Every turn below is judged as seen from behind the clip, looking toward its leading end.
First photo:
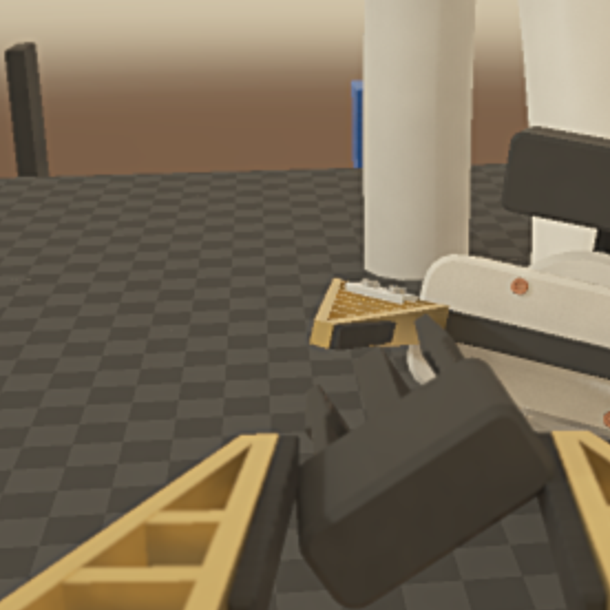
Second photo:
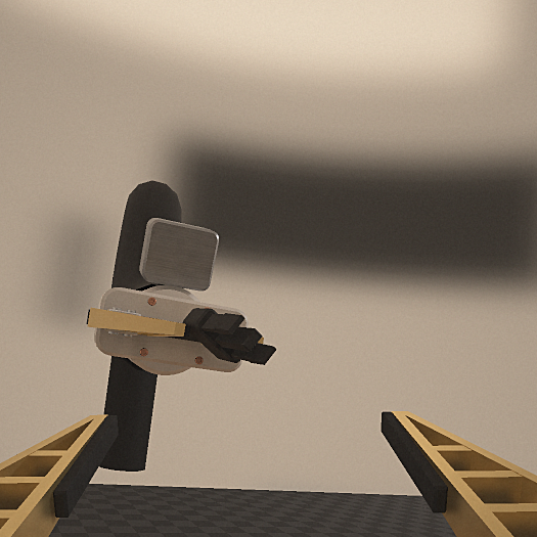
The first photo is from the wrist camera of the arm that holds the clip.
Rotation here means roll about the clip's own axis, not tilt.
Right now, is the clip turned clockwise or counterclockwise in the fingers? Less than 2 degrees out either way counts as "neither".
counterclockwise
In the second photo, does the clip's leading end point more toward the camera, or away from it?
toward
